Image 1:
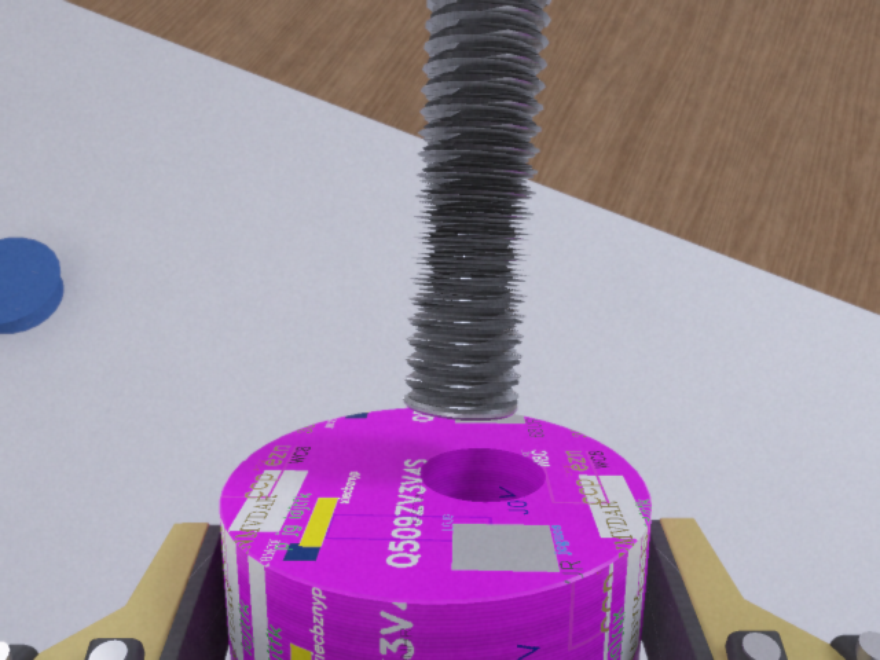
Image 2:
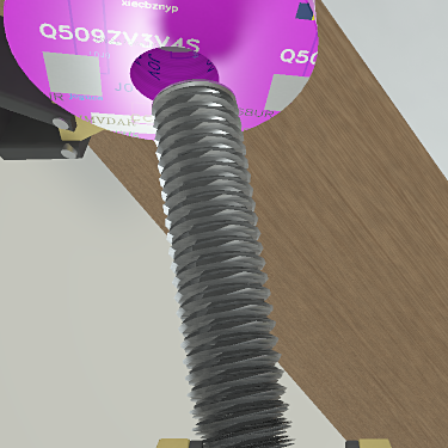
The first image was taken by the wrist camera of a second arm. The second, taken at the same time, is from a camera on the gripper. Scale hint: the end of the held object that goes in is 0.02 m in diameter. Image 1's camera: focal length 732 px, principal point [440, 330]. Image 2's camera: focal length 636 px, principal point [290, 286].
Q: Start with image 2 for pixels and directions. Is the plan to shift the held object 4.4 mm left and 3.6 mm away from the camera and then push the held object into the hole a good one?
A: No. Swing the held object's tail end 7° left and 4° toward the camera, pivoting on its tip. Then make that move, and push it straight in.
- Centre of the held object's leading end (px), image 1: [460, 407]
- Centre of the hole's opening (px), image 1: [482, 472]
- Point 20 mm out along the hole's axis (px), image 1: [484, 357]
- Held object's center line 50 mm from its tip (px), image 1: [481, 103]
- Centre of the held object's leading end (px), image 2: [194, 103]
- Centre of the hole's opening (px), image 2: [175, 78]
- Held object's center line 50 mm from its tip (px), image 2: [225, 312]
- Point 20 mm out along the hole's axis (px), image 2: [174, 149]
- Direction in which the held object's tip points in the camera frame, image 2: [-0.17, -0.94, 0.29]
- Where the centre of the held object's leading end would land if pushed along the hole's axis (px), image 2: [194, 68]
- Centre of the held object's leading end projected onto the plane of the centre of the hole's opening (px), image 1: [459, 462]
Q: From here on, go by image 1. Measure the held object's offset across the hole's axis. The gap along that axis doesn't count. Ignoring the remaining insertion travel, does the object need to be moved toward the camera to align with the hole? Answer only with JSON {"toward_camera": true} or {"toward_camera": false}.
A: {"toward_camera": true}
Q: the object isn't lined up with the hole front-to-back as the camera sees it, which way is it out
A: back, away from the camera
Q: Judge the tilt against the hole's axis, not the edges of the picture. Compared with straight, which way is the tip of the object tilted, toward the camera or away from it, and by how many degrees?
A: Toward the camera, 7°
